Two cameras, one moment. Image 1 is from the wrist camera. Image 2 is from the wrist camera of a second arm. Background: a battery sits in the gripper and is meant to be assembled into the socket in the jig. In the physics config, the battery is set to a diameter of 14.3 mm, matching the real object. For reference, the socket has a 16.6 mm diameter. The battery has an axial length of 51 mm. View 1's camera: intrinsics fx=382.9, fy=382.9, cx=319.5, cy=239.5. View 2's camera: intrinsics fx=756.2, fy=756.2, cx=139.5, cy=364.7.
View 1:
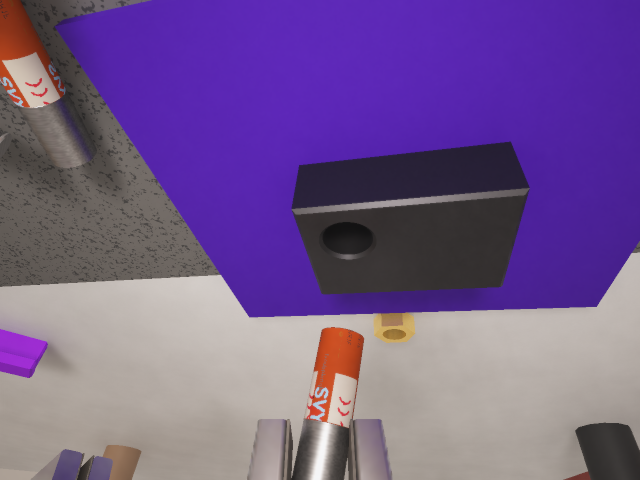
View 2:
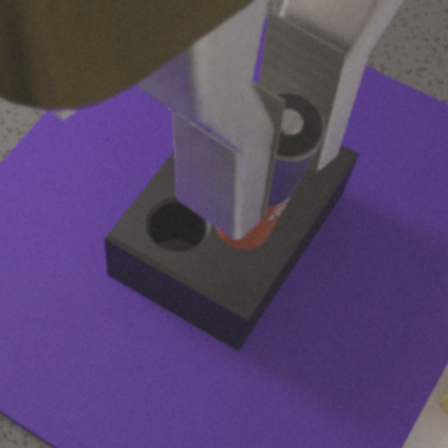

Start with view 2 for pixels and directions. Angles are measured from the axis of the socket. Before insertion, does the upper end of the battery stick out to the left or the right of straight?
right

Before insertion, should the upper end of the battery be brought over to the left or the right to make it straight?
left

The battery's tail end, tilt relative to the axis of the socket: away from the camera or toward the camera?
toward

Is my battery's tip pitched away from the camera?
Yes.

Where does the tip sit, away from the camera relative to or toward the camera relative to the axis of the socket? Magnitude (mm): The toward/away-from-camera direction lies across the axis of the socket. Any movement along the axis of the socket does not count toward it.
toward, 11.8 mm

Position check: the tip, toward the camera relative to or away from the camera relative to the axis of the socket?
toward
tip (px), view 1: x=342, y=334
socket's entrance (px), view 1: x=347, y=241
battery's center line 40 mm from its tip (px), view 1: x=318, y=473
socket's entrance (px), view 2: x=178, y=223
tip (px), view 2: x=243, y=222
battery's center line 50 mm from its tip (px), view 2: x=288, y=124
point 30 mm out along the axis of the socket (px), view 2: x=184, y=157
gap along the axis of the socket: 22.4 mm
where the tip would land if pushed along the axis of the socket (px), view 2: x=233, y=267
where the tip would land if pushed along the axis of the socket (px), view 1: x=345, y=278
